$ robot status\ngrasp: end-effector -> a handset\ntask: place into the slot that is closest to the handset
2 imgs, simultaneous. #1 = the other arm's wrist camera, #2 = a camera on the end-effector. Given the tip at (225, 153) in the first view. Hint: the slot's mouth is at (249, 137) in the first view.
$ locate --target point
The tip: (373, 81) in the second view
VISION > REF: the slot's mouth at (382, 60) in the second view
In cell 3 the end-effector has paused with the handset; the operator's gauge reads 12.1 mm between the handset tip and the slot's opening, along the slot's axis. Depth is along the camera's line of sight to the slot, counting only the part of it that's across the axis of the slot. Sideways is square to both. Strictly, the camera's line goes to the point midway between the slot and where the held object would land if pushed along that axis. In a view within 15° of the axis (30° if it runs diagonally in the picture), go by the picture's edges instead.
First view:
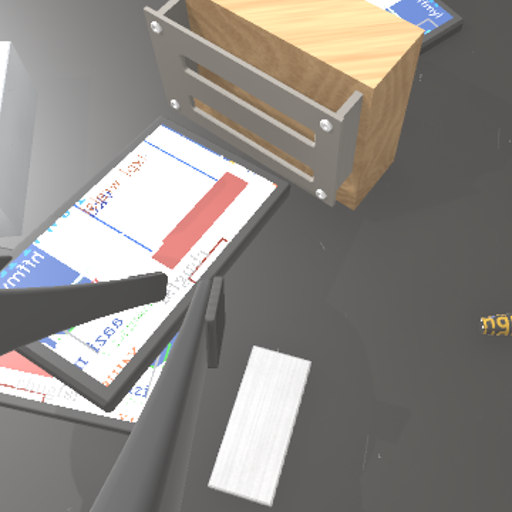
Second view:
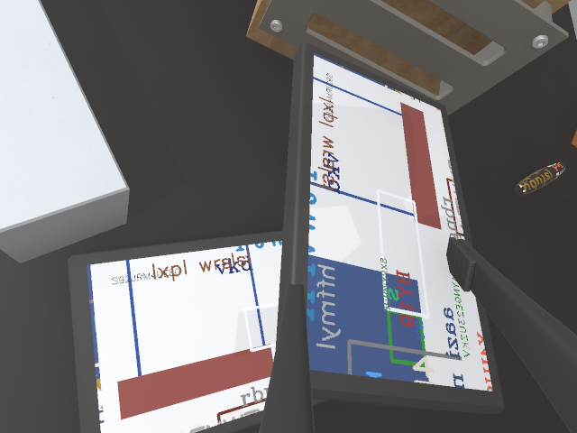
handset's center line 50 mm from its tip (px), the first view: (146, 236)
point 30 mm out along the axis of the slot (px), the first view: (201, 188)
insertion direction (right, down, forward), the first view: [0.60, -0.71, 0.37]
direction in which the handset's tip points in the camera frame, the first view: [0.52, -0.67, 0.54]
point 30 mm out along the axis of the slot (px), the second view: (372, 125)
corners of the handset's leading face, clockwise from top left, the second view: (305, 42), (441, 104), (431, 113), (297, 55)
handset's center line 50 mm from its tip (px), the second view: (383, 197)
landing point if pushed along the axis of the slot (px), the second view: (377, 56)
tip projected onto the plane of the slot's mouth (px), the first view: (244, 133)
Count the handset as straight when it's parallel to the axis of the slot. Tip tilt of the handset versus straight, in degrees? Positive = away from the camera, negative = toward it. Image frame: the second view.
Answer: +6°
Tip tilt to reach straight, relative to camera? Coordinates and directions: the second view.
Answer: 6° toward the camera.
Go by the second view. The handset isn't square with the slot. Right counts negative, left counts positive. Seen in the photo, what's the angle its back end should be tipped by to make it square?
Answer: 9°
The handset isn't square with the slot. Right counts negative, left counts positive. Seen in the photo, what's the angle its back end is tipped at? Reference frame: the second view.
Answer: -9°
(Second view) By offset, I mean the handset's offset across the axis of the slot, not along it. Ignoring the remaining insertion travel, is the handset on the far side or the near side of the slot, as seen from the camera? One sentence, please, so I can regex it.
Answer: It is on the near side.
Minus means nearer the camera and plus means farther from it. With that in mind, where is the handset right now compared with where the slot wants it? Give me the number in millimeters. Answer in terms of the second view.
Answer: -2 mm
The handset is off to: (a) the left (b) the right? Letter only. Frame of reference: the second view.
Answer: a
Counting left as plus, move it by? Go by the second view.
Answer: -2 mm
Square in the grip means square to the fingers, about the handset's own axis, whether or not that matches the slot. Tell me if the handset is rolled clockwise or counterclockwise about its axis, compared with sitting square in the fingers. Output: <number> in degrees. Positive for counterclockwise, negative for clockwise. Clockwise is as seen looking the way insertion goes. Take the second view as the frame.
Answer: -25
